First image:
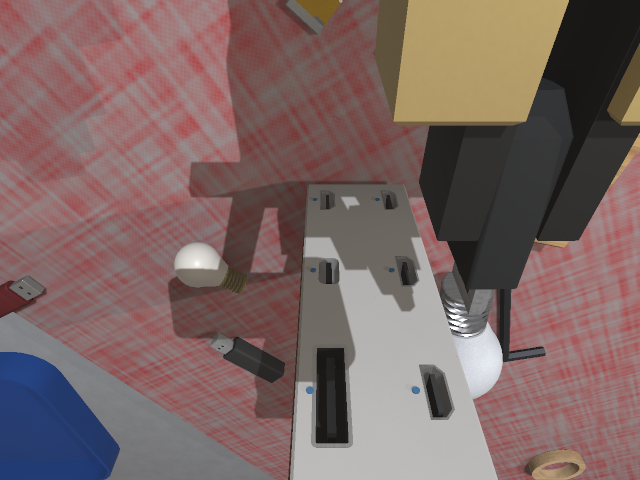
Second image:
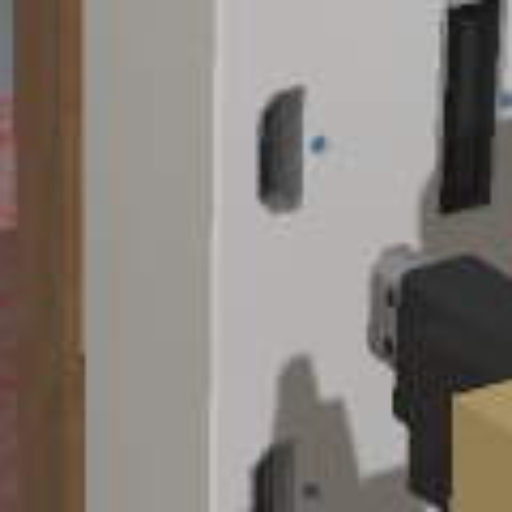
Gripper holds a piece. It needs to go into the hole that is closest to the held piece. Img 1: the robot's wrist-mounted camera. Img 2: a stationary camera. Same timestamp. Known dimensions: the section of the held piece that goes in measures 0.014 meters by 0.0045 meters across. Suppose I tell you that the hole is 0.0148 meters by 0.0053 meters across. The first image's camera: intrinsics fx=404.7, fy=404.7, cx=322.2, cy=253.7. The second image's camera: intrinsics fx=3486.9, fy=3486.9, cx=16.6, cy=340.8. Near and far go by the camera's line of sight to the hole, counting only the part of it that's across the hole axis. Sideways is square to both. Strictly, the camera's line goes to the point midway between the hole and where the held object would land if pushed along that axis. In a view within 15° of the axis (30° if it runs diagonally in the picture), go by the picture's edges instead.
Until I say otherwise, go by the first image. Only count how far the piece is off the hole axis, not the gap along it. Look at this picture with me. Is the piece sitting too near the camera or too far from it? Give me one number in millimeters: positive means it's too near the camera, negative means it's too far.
-8.1 mm
